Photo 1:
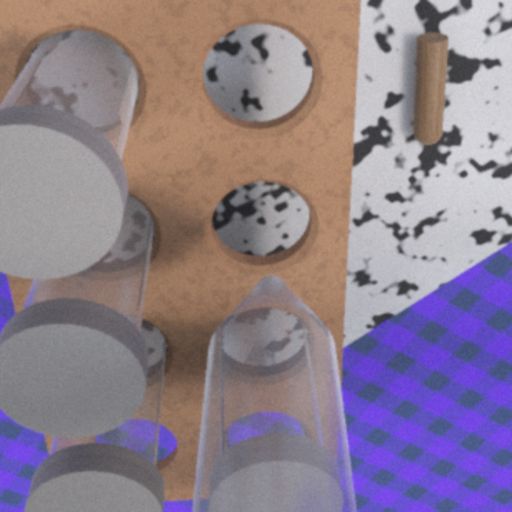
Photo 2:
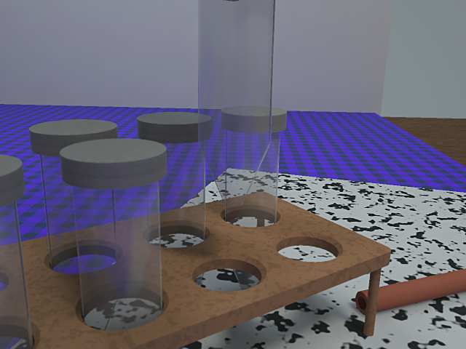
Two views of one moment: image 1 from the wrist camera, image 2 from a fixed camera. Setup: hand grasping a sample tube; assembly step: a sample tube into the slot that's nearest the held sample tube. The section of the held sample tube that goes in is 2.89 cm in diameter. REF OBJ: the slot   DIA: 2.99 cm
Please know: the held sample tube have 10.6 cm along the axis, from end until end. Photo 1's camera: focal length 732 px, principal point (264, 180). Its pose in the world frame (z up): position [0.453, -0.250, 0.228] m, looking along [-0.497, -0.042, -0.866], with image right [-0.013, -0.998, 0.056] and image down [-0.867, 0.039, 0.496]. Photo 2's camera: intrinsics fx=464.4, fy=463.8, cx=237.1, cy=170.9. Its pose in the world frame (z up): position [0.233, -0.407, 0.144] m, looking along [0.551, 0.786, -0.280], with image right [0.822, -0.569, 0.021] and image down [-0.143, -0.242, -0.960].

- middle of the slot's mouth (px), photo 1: (261, 228)
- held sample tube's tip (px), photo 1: (271, 286)
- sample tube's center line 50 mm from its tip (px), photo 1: (273, 436)
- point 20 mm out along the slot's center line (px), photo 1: (265, 269)
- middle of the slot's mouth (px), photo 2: (227, 270)
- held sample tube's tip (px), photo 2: (233, 204)
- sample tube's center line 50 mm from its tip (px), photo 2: (235, 80)
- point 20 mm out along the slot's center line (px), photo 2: (227, 227)
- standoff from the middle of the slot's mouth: 30.1 mm
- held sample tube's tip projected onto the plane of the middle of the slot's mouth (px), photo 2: (231, 270)
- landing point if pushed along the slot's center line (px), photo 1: (264, 223)
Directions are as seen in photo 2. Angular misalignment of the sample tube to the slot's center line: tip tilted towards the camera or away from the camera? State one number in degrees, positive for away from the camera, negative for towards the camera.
-4
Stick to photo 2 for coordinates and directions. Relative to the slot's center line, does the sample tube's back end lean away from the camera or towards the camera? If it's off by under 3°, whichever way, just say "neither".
away
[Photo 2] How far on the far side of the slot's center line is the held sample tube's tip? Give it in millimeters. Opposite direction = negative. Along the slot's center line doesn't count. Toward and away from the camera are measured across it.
+0.2
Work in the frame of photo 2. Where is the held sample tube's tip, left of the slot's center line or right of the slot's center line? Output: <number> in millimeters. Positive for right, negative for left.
+2.1
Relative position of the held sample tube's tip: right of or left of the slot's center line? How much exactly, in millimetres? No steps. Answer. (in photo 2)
right, 2.1 mm
